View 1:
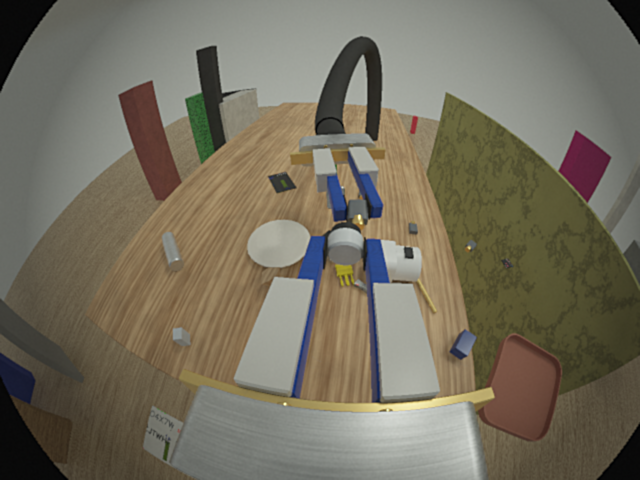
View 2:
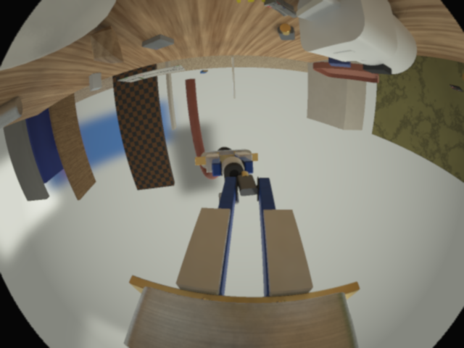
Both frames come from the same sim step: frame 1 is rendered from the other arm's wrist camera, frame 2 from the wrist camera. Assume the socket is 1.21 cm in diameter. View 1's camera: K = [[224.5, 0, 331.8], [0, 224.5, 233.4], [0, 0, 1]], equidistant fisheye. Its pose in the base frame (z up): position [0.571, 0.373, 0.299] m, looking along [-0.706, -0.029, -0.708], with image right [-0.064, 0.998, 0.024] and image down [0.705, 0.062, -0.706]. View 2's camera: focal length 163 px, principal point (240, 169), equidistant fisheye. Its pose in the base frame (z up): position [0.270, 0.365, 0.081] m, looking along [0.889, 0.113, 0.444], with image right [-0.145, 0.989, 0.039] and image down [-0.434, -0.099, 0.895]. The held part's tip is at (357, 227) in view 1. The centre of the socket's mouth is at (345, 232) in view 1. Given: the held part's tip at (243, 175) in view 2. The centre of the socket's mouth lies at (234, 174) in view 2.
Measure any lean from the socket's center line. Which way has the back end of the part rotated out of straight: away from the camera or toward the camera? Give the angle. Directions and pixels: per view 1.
Toward the camera, 6°
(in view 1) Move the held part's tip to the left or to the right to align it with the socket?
left
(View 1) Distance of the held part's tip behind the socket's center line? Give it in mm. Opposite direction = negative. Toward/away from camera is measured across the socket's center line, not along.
4.1
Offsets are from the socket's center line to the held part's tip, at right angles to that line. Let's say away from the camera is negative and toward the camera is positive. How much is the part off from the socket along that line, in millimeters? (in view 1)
-4.1 mm
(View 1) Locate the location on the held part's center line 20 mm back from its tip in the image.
(357, 210)
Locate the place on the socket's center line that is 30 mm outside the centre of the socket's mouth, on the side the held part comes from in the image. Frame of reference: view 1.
(346, 209)
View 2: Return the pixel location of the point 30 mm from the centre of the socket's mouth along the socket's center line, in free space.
(237, 187)
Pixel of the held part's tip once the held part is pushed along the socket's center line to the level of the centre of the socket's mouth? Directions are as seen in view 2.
(242, 170)
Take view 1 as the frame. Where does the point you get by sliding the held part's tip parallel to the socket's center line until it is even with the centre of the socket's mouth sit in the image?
(357, 236)
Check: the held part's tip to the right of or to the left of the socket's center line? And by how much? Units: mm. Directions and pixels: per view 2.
10.4 mm right
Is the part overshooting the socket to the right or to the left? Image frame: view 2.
right
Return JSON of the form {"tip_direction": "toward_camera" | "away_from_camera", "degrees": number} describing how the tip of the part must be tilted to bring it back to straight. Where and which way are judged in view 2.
{"tip_direction": "away_from_camera", "degrees": 6}
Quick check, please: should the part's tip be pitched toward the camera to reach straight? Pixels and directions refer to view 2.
No
